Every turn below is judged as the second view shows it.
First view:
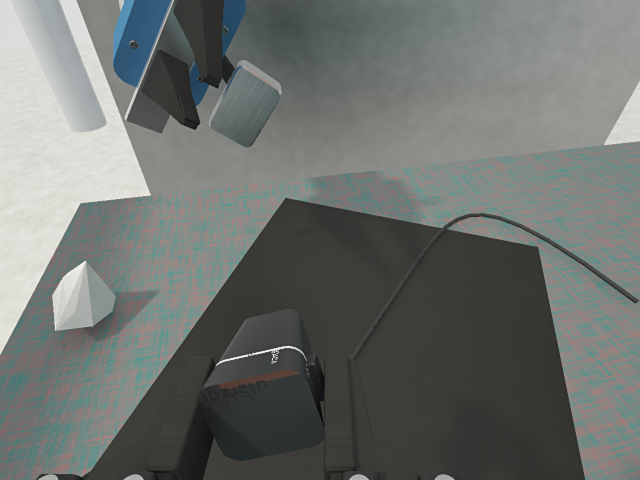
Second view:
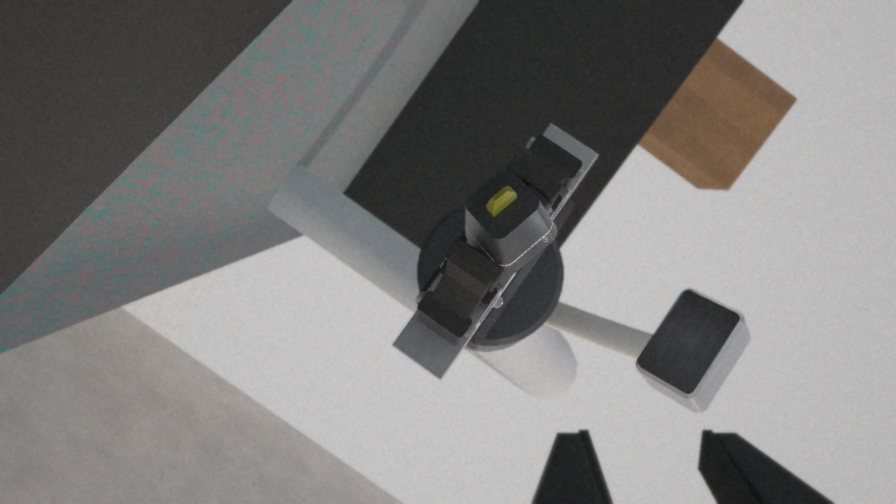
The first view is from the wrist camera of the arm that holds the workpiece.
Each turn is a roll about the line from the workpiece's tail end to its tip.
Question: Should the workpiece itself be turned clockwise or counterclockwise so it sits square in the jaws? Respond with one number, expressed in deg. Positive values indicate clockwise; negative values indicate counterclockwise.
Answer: -15
